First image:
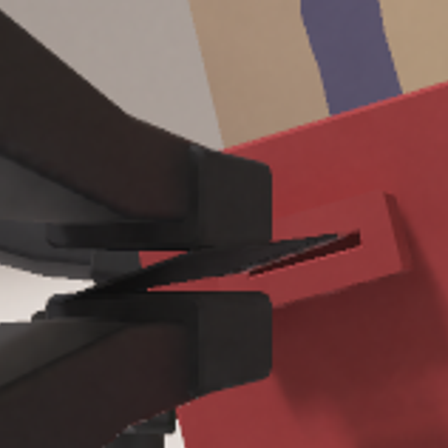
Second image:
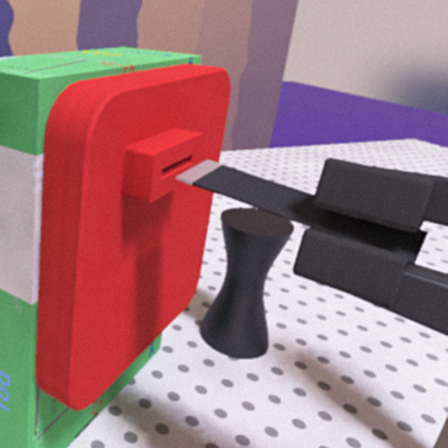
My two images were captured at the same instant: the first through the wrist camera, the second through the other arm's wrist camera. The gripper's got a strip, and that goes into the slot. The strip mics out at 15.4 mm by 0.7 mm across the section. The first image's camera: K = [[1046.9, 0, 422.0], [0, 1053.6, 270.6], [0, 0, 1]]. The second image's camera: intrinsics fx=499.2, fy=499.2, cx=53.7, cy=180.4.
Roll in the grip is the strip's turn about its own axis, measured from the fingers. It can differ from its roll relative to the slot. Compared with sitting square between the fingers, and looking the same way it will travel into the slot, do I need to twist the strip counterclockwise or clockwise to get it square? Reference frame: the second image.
clockwise
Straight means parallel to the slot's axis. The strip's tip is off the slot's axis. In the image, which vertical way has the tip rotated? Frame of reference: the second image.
Up
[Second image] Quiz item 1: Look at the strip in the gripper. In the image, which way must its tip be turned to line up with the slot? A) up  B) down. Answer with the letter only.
B
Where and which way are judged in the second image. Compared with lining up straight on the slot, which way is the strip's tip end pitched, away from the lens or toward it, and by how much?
Away from the lens, 1.6°
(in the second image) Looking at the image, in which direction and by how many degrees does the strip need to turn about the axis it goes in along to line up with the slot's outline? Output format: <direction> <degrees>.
clockwise 3.3
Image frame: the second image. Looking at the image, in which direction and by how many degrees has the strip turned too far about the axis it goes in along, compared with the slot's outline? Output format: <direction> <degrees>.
counterclockwise 3.3
